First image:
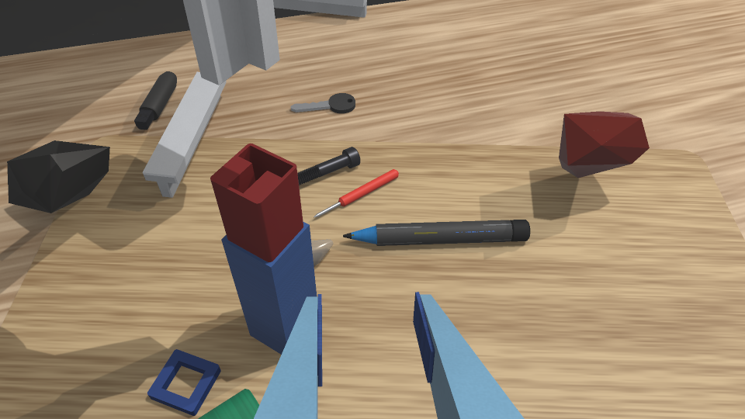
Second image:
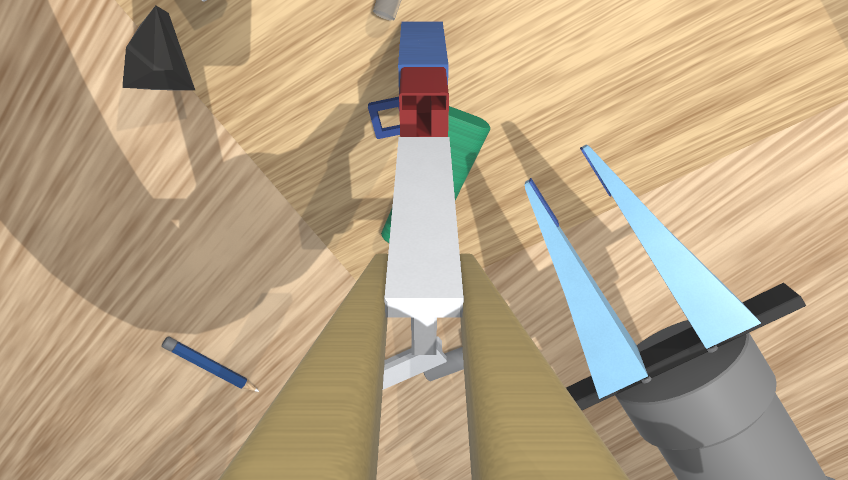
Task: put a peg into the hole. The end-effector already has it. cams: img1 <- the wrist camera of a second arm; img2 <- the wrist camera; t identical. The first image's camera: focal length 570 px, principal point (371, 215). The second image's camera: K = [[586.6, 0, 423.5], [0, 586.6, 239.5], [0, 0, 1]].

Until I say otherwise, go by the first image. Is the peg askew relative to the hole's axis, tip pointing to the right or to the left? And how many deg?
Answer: Left, 1°

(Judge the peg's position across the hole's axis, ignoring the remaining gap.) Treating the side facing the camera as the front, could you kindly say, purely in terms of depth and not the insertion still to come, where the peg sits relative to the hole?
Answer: Behind it

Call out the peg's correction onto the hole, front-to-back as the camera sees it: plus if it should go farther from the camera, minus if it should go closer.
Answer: -1 mm

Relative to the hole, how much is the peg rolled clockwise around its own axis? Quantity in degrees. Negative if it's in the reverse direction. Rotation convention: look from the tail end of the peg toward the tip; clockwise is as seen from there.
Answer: 0

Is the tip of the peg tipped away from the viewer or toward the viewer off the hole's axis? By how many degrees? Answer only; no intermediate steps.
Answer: Toward, 1°
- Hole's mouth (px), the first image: (253, 172)
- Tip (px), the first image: (233, 67)
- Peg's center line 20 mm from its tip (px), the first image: (221, 3)
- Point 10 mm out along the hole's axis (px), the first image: (249, 151)
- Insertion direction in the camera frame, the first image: [-0.02, 0.64, 0.77]
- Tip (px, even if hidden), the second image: (423, 159)
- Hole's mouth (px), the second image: (424, 116)
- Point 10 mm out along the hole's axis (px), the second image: (424, 125)
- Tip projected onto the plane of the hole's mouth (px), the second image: (422, 115)
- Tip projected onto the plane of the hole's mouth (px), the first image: (253, 170)
